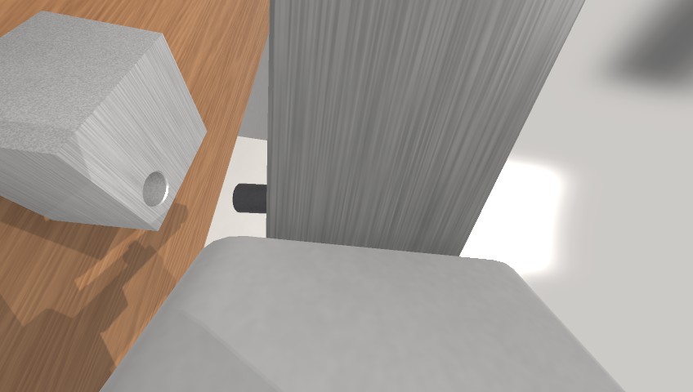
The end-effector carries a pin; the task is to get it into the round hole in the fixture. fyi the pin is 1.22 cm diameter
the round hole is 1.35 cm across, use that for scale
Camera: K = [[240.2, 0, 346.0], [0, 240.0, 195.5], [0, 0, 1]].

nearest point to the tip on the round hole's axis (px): x=234, y=198
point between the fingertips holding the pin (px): x=331, y=196
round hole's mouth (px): x=156, y=189
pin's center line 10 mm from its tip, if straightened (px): x=262, y=200
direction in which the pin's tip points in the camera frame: [-1.00, -0.05, -0.06]
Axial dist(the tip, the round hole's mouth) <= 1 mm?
no
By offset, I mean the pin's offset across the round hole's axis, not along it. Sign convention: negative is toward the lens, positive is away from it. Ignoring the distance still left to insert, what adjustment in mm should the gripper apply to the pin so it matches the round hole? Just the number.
-3.6
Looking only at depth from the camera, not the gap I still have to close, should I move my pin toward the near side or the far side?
Toward the near side.
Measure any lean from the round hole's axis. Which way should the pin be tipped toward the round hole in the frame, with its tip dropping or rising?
rising
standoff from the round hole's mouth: 29.2 mm
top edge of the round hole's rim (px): x=159, y=172
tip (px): x=237, y=197
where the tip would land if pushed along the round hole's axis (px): x=162, y=188
